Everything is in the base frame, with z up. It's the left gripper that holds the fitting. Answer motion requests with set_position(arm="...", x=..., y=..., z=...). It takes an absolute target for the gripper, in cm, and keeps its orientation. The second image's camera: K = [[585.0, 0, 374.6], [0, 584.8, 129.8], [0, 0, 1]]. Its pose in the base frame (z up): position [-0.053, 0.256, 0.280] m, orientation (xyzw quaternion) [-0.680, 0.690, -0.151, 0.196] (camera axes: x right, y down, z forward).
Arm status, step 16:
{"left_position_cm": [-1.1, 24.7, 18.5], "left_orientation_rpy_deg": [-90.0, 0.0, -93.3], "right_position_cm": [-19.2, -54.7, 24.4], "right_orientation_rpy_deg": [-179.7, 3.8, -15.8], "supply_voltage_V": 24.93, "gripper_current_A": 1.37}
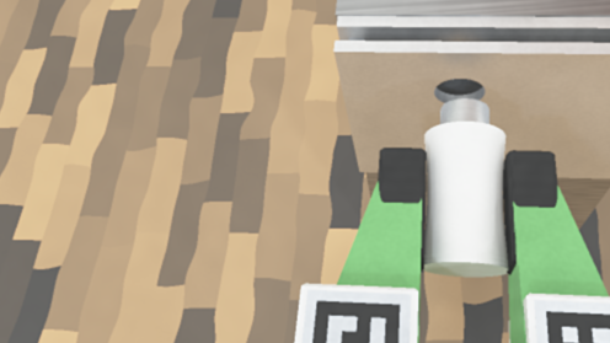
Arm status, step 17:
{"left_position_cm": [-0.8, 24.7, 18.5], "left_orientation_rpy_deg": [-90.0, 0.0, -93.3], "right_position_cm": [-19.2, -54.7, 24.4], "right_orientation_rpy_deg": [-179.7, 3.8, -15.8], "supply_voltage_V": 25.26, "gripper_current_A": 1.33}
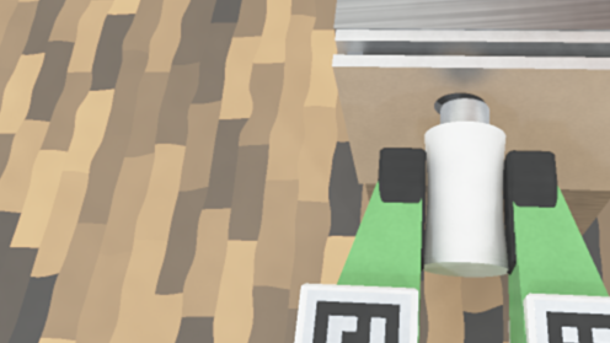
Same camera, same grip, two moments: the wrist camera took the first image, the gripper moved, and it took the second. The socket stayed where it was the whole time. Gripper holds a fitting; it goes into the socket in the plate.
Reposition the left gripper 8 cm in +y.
set_position(arm="left", x=-0.8, y=32.7, z=18.5)
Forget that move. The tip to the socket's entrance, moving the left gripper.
set_position(arm="left", x=-0.4, y=24.7, z=17.8)
